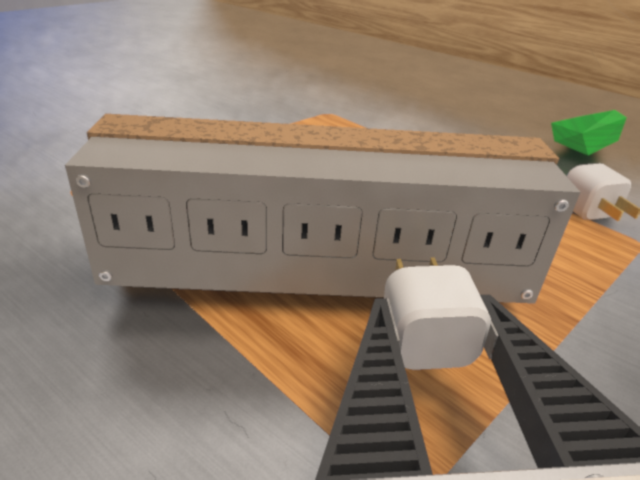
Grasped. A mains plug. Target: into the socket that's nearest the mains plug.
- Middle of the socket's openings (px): (413, 236)
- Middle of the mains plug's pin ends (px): (414, 264)
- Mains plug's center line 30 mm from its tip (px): (434, 321)
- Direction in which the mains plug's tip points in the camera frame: [-0.06, -0.58, 0.81]
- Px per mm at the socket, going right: 2.7
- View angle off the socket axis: 35°
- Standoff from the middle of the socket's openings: 10 mm
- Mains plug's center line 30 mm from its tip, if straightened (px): (429, 320)
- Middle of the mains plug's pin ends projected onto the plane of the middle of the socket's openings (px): (410, 249)
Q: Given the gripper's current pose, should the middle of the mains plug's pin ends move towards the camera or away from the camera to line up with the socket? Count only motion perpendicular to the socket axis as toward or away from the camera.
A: Towards
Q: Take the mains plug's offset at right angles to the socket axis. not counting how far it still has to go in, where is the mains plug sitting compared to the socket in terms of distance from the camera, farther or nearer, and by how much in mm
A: farther, 6 mm
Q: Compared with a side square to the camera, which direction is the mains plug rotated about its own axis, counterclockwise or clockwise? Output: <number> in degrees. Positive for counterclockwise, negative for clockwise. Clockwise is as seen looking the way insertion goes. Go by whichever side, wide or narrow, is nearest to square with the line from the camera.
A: -21
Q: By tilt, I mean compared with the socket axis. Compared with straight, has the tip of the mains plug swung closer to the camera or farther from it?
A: closer
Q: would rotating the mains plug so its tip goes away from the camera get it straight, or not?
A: yes
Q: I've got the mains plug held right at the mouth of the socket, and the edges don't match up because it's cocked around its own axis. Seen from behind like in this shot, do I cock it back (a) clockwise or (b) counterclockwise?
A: a
